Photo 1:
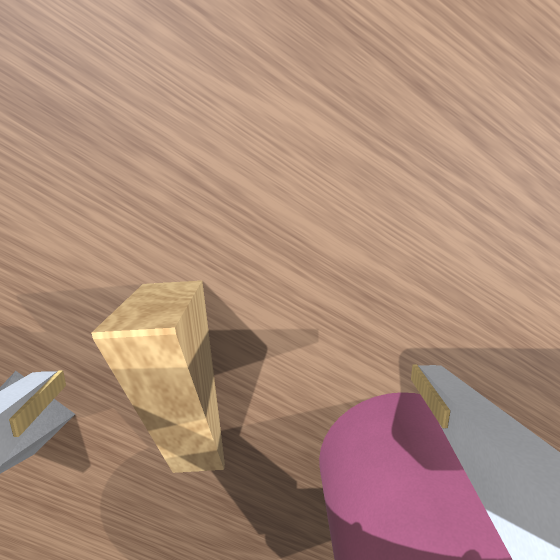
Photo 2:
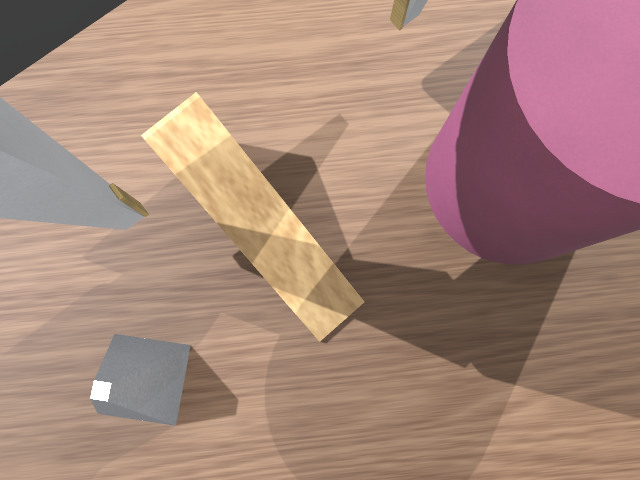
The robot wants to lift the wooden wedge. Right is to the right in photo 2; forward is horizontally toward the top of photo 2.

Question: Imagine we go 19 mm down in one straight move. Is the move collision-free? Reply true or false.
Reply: true
